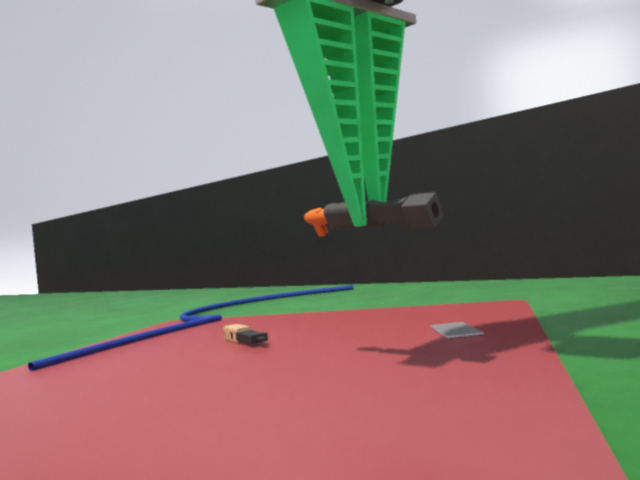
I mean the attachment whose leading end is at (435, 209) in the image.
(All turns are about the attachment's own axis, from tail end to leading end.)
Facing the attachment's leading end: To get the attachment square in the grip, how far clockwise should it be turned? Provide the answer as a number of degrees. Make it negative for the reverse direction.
+27

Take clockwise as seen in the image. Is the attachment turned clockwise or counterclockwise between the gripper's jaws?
counterclockwise

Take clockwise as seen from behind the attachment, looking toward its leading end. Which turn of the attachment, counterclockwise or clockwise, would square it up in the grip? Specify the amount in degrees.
counterclockwise, 27 degrees
